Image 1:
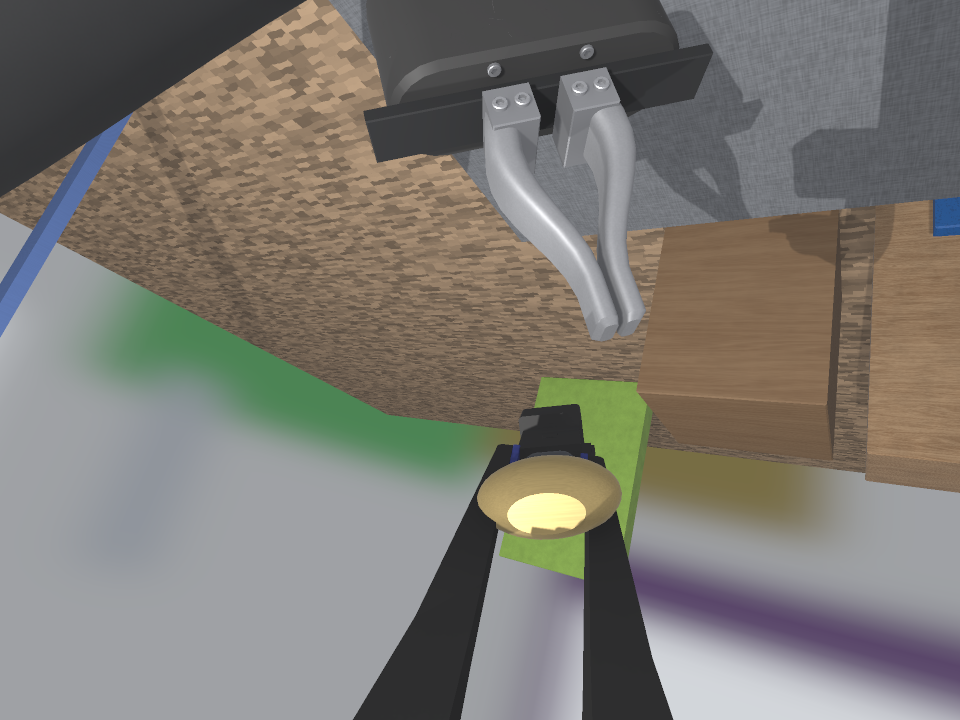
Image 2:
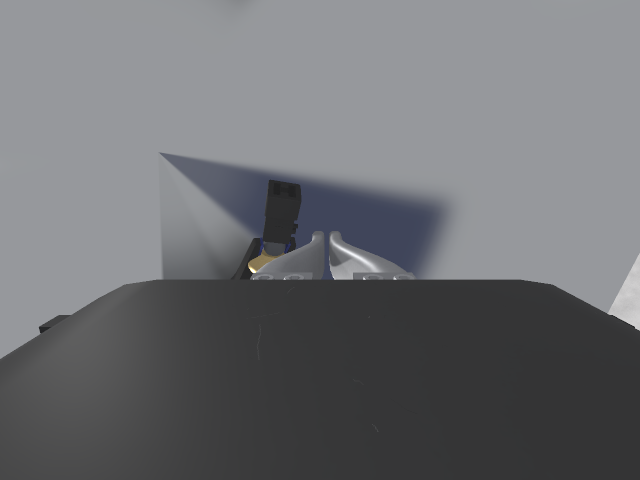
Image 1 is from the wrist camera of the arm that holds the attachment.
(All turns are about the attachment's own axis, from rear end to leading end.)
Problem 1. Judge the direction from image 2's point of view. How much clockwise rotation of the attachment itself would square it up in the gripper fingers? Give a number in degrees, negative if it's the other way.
-12.7
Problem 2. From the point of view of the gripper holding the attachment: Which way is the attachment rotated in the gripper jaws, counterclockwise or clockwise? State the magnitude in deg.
12.7° counterclockwise
